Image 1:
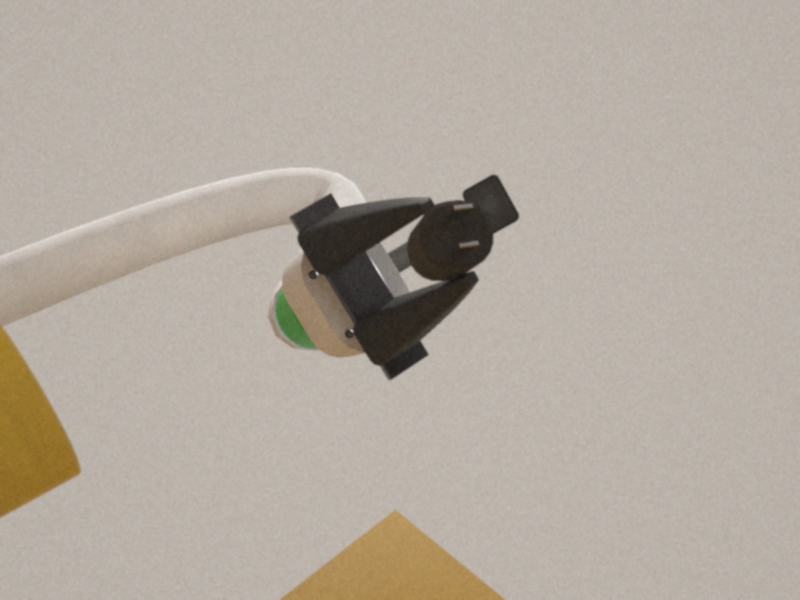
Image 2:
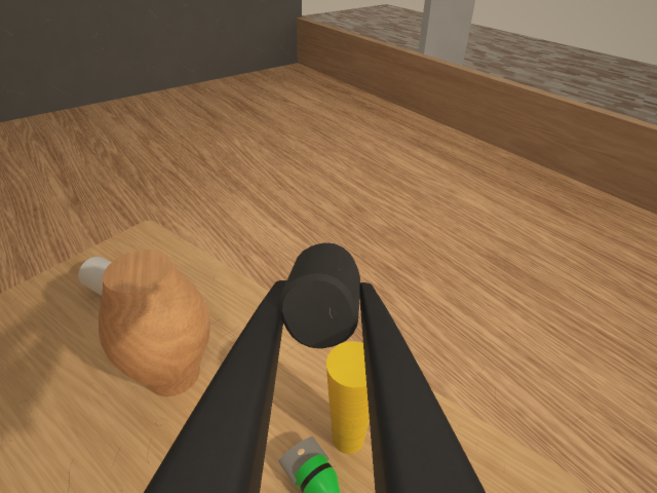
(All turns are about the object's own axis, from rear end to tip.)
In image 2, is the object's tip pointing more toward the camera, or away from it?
away

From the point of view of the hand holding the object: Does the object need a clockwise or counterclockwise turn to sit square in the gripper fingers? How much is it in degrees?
24 degrees clockwise

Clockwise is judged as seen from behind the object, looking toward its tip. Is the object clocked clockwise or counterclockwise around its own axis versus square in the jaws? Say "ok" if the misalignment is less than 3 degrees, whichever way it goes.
counterclockwise
